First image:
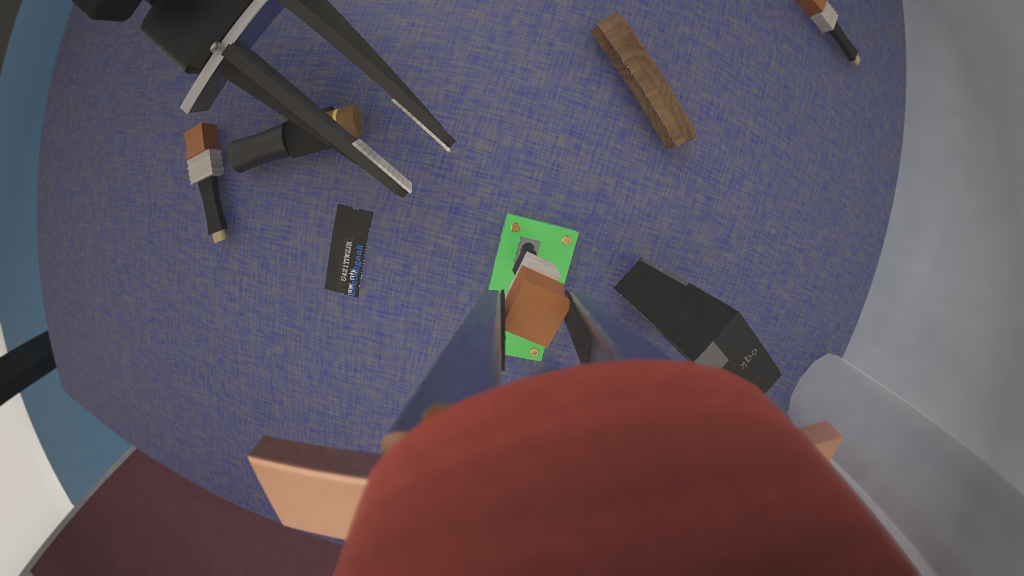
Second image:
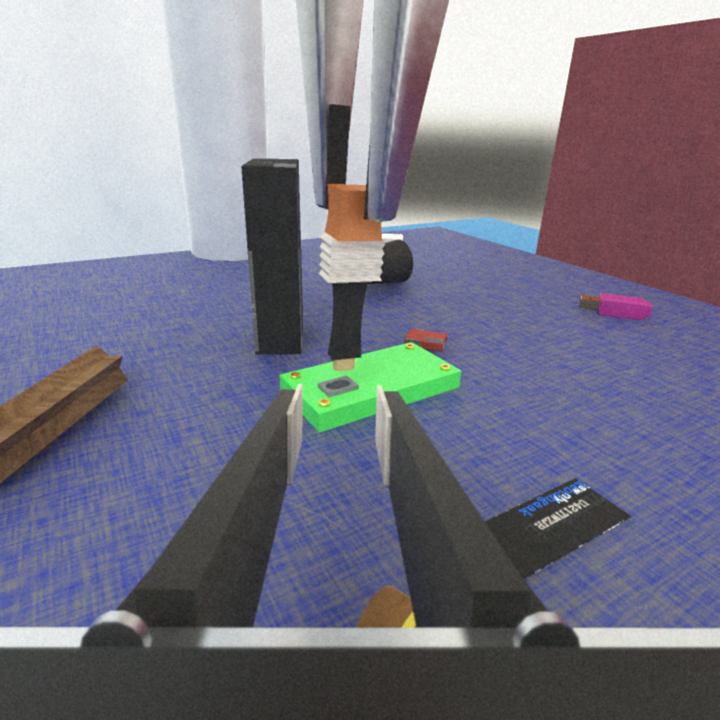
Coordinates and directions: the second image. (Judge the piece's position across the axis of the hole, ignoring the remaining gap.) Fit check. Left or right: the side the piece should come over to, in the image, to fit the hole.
Left

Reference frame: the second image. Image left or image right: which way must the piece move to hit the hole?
Image left

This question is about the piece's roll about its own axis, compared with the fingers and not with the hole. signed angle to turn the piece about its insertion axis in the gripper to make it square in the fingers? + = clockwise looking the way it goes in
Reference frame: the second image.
-23°

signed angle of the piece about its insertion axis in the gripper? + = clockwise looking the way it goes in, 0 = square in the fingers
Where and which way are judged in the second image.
+23°

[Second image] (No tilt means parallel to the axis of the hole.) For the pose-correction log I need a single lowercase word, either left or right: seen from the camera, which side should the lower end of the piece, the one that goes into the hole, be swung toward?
right

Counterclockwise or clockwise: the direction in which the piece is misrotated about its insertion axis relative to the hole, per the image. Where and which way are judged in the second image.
clockwise

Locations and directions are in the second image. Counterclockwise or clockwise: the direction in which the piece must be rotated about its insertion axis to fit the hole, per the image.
counterclockwise

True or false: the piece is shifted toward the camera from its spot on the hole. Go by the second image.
True
